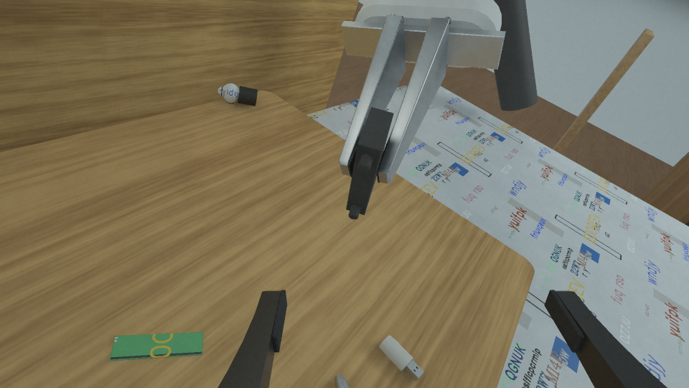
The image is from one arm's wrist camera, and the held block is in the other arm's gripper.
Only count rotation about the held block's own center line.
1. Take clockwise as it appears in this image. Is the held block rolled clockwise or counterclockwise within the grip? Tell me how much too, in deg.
clockwise, 14°

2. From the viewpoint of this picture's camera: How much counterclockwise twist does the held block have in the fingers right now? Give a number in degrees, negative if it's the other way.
-14

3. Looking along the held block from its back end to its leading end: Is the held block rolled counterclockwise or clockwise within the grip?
counterclockwise
